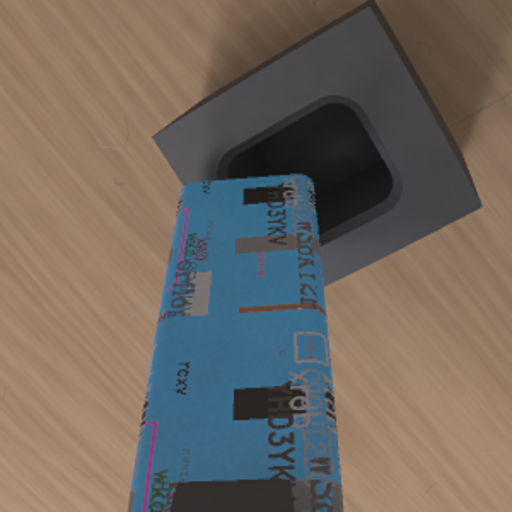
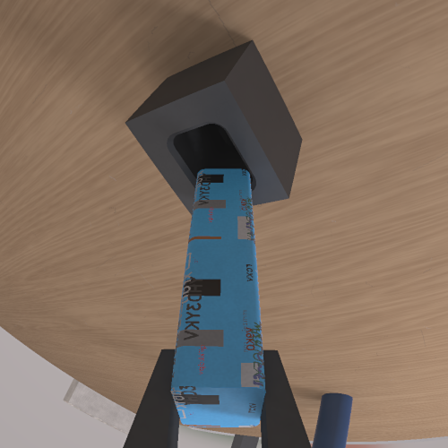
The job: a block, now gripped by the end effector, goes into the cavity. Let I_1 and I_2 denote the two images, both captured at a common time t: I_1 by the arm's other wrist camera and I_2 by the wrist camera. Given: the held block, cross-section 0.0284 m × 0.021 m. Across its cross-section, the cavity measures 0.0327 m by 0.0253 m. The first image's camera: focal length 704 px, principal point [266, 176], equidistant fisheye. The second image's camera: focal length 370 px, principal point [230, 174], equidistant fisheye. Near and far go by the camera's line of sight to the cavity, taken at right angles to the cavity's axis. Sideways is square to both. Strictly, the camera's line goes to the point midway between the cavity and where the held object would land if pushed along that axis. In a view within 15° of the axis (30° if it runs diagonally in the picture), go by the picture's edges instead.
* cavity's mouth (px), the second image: [211, 164]
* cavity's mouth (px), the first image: [308, 181]
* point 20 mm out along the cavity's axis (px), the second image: [194, 197]
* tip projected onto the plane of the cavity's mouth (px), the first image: [254, 210]

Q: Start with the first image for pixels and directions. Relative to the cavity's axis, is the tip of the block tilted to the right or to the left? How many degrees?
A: left, 14°
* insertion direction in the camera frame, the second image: [0.27, -0.63, 0.73]
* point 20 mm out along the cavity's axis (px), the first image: [297, 212]
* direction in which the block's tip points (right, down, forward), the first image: [0.00, -0.53, 0.85]
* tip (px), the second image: [223, 198]
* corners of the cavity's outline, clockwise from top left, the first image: [216, 167], [343, 95], [402, 194], [275, 260]
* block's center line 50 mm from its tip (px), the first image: [244, 397]
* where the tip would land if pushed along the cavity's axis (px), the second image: [227, 189]

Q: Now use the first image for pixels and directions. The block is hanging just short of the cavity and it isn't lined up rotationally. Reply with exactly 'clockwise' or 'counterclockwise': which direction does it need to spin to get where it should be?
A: counterclockwise

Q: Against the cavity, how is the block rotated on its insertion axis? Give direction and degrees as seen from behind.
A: Clockwise 28°

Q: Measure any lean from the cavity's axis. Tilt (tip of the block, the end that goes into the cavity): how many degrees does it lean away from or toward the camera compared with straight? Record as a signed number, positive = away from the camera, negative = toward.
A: -11°

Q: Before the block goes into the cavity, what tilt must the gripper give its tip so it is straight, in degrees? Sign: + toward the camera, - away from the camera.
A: -11°
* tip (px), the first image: [250, 218]
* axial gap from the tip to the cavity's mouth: 5.4 mm

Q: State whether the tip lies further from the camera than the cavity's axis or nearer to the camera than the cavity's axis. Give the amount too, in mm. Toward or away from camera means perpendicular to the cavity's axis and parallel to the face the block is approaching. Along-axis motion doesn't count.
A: further, 11.5 mm
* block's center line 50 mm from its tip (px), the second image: [221, 292]
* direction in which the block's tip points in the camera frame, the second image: [0.00, -0.53, 0.85]

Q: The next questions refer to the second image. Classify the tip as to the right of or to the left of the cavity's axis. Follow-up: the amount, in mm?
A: right, 10.6 mm

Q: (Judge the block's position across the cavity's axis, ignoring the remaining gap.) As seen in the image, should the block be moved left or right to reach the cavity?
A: Left
